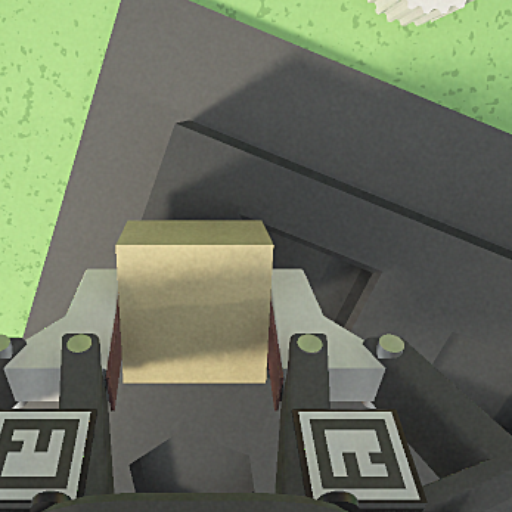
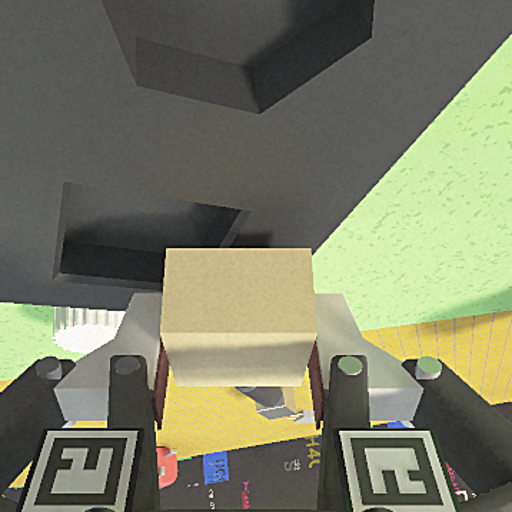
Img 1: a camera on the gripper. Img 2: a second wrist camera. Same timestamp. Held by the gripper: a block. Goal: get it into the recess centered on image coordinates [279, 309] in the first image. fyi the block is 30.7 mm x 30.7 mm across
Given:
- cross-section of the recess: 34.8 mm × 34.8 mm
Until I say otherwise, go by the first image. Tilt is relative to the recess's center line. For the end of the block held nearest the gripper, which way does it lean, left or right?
right
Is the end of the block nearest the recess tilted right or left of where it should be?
left
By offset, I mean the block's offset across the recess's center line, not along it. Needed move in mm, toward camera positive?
-8.0 mm
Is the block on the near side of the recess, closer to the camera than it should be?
Yes
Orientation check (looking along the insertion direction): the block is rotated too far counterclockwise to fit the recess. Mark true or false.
True
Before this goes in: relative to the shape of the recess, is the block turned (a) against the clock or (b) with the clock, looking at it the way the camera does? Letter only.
a
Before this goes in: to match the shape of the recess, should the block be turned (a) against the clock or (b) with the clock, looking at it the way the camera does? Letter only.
b
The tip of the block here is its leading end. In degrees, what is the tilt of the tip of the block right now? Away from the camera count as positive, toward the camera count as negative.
-2°
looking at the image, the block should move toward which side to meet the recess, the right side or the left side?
the right side
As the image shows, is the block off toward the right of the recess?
No
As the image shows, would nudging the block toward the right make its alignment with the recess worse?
No
